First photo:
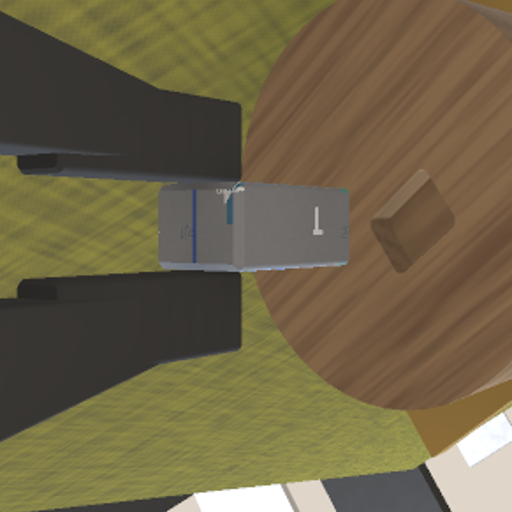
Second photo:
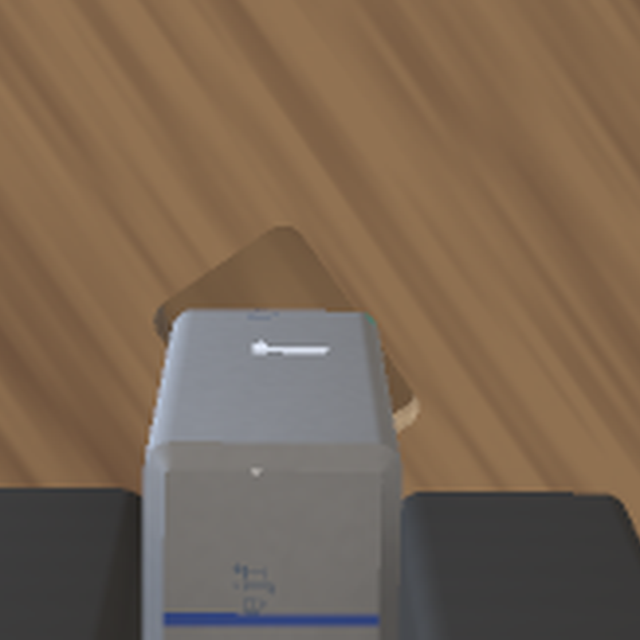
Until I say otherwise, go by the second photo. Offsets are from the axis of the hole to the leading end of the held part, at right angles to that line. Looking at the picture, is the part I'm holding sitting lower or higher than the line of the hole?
higher
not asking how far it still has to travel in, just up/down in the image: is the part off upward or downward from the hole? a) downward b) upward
b
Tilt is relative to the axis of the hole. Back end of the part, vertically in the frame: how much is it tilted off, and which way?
4.5°, down
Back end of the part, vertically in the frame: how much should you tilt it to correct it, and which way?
4.5°, up
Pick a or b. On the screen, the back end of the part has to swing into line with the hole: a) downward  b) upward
b
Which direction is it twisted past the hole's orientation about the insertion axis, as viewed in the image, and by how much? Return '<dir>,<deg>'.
clockwise,36.0
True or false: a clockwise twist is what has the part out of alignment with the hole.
True
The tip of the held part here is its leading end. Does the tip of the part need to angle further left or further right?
Further right
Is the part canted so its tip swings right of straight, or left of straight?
Left
